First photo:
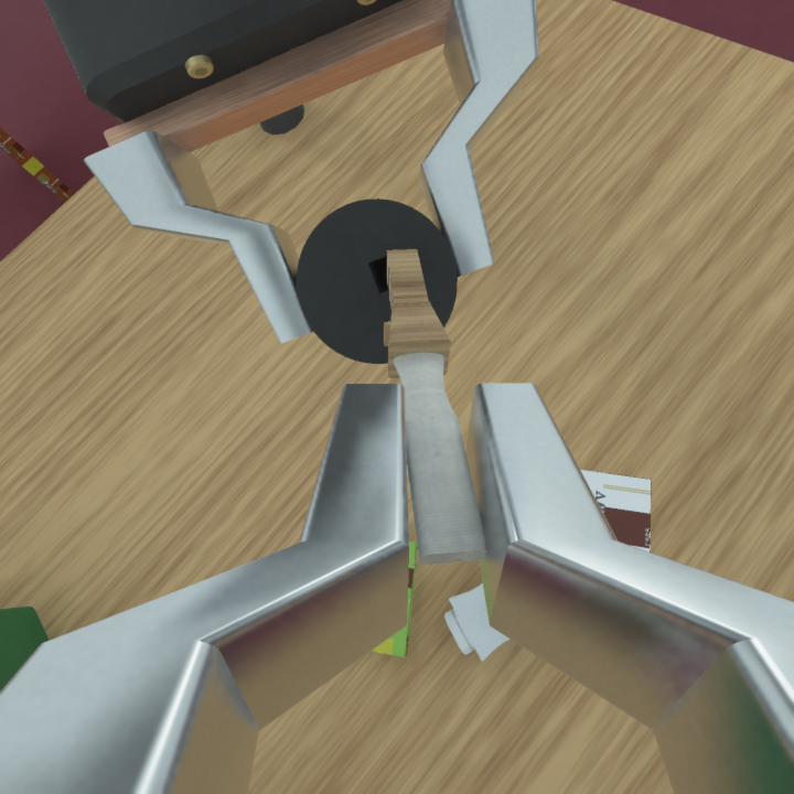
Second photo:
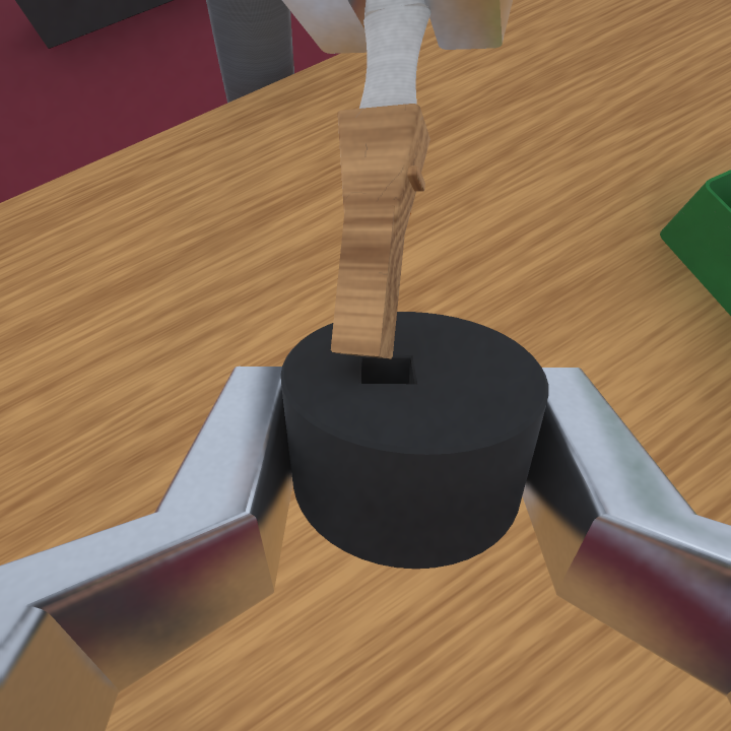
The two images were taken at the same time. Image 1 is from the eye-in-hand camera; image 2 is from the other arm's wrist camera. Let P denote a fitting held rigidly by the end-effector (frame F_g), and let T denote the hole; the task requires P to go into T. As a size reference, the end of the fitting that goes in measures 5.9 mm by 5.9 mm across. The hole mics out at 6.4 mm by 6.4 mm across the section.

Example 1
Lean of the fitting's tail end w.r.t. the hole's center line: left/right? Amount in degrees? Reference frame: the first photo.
Right, 5°

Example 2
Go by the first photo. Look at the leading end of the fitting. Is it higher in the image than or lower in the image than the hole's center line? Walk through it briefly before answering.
Tip at [401, 262], hole at [389, 273]
Gap along the axis ≈ 2.5 mm
Pushed straight in, it lands at [401, 262]
Its miss has a component of 11.1 px up in the image
Scale that way ≈ 5.08 px/mm
Offset = 11.1 / 5.08 = 2.2 mm
So: Higher

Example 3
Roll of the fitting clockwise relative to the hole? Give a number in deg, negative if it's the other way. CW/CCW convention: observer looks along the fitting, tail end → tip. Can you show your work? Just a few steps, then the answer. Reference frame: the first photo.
Across its tip, its midline runs from [386, 262] to [416, 261]
Matched to the hole, that would run from [387, 267] to [415, 257]
So it's rolled about 19° clockwise
So: 19

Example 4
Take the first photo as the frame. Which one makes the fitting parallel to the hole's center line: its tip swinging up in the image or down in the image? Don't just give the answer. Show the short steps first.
Tip at [401, 262]
50 mm back along its center line: [440, 480]
If it were straight, that would be at [409, 277]
The difference has a component of 218.3 px down in the image
At about 8.48 px/mm, that's 218.3 / 8.48 = 25.7 mm
Its tail end leans asin(25.7 / 50) = 31° that way, so its tip points up in the image
So: Down
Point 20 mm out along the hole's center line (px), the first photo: [388, 279]
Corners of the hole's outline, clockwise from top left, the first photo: [368, 263], [398, 251], [409, 282], [380, 293]
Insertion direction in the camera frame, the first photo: [-0.01, -0.30, 0.95]
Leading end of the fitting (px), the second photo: [362, 355]
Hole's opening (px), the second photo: [387, 368]
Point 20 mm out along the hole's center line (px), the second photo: [392, 200]
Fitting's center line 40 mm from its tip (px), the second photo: [395, 25]
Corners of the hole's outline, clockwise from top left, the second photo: [361, 356], [410, 356], [415, 382], [361, 382]
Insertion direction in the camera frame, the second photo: [0.00, 0.86, 0.51]
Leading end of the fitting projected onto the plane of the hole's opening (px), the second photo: [362, 373]

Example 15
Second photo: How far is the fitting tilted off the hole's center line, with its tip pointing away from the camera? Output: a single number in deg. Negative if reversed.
-31
